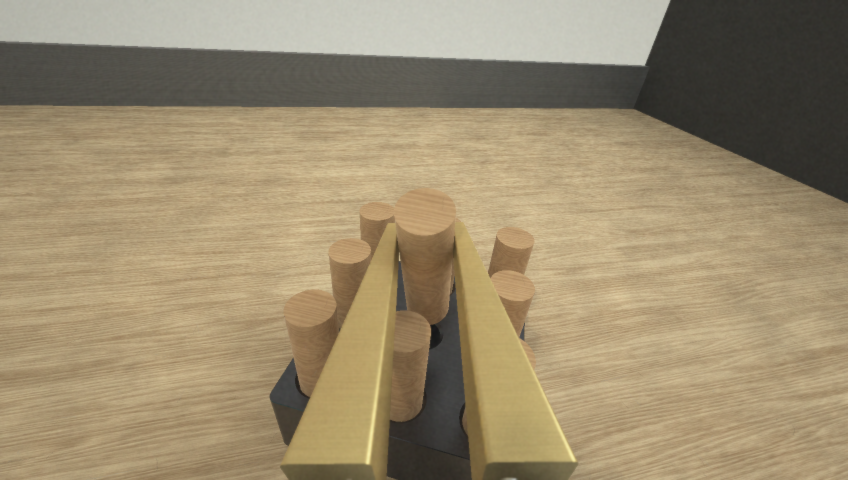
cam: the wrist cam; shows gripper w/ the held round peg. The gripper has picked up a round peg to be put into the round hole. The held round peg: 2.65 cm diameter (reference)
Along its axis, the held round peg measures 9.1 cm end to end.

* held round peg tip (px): (427, 305)
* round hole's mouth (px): (421, 332)
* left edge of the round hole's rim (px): (402, 330)
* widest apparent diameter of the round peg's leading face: 42 px
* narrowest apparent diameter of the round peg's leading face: 38 px
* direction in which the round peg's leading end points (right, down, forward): [0.02, 0.59, 0.81]
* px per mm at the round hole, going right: 1.4
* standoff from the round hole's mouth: 37.7 mm
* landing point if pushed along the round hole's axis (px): (423, 343)
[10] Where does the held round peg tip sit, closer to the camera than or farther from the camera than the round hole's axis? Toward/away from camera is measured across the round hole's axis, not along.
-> closer
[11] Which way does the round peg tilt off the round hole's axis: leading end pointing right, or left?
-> right
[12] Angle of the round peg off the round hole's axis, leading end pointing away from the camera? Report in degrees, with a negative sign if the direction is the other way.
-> 19
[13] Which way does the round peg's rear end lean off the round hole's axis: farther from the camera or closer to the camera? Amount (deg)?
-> closer, 19°
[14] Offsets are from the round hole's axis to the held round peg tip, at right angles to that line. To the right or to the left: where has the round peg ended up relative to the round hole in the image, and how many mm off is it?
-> To the right, 2.2 mm
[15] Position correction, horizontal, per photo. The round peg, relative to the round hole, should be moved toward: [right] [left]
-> Left
